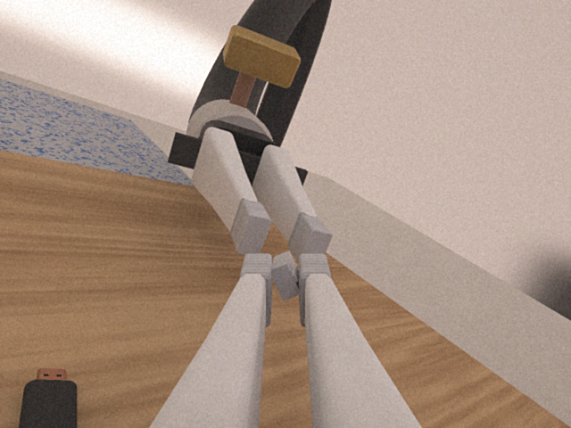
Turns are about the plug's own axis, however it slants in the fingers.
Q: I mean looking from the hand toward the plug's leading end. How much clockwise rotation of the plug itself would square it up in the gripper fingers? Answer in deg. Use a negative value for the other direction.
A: 24

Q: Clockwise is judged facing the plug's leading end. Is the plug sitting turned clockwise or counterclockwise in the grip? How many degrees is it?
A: 24° clockwise
